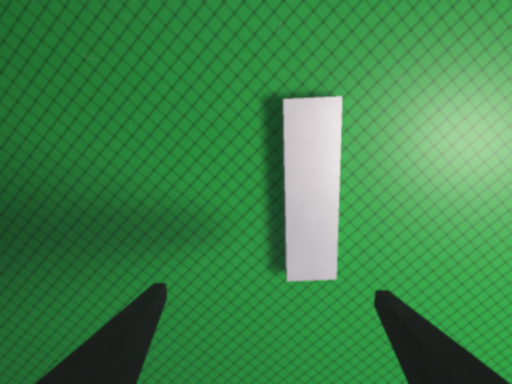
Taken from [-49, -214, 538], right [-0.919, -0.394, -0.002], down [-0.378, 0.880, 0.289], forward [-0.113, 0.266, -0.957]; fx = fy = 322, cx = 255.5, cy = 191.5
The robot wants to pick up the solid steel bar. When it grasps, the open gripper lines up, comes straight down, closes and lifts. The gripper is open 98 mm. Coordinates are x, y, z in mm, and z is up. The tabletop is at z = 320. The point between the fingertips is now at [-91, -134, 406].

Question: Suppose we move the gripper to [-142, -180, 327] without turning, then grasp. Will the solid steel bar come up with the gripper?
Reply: No.

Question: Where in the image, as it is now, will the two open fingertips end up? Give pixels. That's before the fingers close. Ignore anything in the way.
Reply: [289, 194] and [431, 199]
